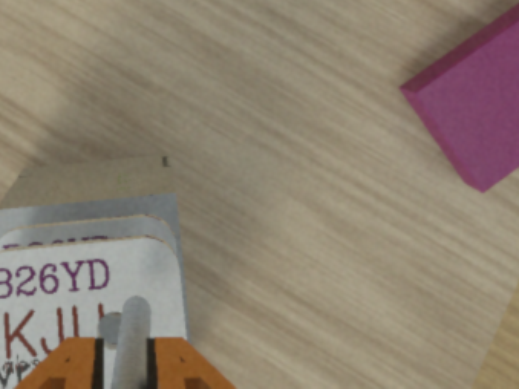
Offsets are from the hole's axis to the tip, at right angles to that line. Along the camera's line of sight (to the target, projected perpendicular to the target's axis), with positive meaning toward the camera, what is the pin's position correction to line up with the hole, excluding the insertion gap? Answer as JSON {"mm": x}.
{"mm": -5}
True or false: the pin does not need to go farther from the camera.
False
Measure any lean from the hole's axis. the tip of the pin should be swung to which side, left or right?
left
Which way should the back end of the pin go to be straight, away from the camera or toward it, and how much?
Away from the camera, 1.8 degrees.
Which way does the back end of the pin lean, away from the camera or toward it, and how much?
Toward the camera, 1.8 degrees.
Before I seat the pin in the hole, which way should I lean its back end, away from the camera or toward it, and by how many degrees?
Away from the camera, by 1.8 degrees.
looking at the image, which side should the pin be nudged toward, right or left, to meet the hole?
left
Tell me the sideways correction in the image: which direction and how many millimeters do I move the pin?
Left, 4 mm
